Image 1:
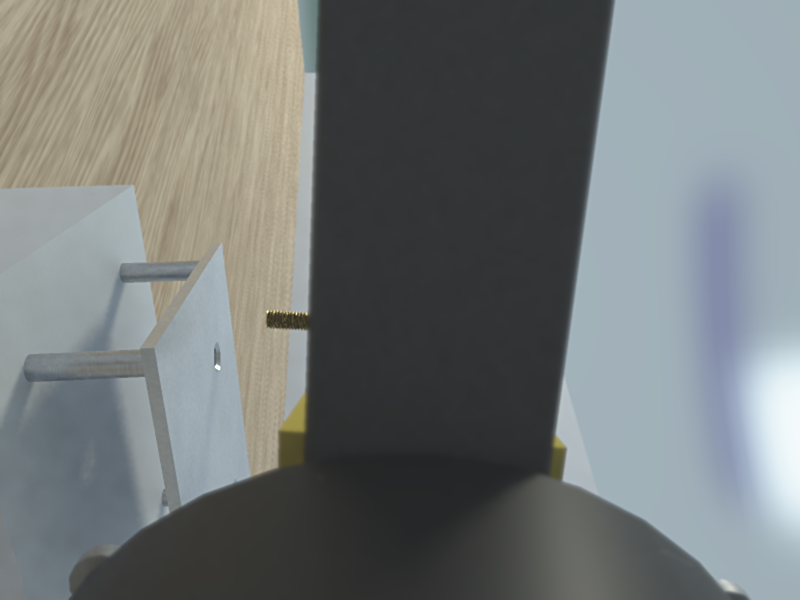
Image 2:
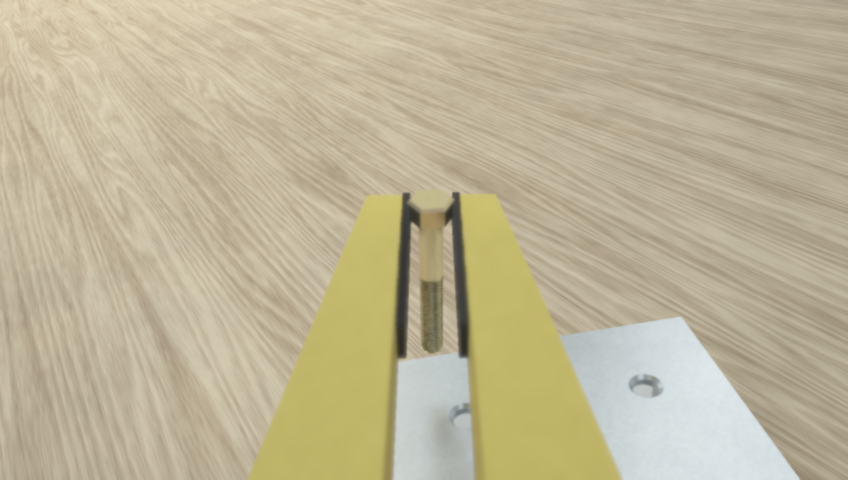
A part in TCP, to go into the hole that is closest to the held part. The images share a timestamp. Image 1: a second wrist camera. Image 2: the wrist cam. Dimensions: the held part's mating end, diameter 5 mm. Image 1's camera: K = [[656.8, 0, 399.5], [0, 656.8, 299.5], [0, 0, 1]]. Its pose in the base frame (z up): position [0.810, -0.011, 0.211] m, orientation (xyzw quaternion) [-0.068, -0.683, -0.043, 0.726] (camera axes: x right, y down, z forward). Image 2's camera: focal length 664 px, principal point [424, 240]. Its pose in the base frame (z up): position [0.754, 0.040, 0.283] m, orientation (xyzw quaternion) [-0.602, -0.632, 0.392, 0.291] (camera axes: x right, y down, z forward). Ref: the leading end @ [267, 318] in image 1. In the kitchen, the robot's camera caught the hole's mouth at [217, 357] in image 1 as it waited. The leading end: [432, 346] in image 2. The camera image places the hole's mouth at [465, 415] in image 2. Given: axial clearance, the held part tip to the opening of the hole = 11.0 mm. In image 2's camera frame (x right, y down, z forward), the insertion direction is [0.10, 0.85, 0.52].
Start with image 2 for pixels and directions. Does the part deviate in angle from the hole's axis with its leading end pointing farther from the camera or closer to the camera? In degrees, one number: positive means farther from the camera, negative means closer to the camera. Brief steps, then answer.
Leading end at [432, 346]
30 mm back along its center line: [430, 234]
If it were straight, that would be at [417, 229]
The difference has a component of 5.5 px closer to the camera
At about 2.64 px/mm, that's 5.5 / 2.64 = 2.1 mm
Its rear end leans asin(2.1 / 30) = 4° that way, so its leading end points farther from the camera
Answer: 4

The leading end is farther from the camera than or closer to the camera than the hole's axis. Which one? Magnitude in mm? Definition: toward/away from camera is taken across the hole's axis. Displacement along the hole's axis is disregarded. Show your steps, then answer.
Image 2: leading end at [432, 346], hole at [465, 415]
Image 1: leading end at [267, 318], hole at [217, 357]
Let g be the gap along the axis, d the offset away from image 2's camera, and s the offset to the right in image 2
s ≈ -5.5 mm
In image 2 it looks 15.2 mm out along the axis: 0.69 g + 0.73 d + 0.02 s = 15.2
In image 1 it looks 12.4 mm out along the axis: 0.98 g + 0.2 d + 0.08 s = 12.4
Solving: g = 10.9 mm, d = 10.6 mm
Answer: 10.6 mm farther

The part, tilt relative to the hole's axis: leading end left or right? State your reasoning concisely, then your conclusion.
Leading end at [432, 346]
30 mm back along its center line: [430, 234]
If it were straight, that would be at [417, 229]
The difference has a component of 13.3 px right
At about 5.13 px/mm, that's 13.3 / 5.13 = 2.6 mm
Its rear end leans asin(2.6 / 30) = 5° that way, so its leading end points left
Answer: left
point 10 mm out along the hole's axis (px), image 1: [259, 355]
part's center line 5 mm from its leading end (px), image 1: [286, 320]
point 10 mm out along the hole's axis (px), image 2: [461, 381]
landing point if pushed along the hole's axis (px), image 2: [436, 383]
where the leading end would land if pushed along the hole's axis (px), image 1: [223, 320]

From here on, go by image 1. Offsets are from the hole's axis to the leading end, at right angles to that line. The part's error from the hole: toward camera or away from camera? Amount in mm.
Away from camera, 8.1 mm.

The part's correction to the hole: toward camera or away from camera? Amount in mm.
Toward camera, 8.1 mm.

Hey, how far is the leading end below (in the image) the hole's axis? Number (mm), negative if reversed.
-8.9

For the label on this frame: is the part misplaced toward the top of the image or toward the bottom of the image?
Top
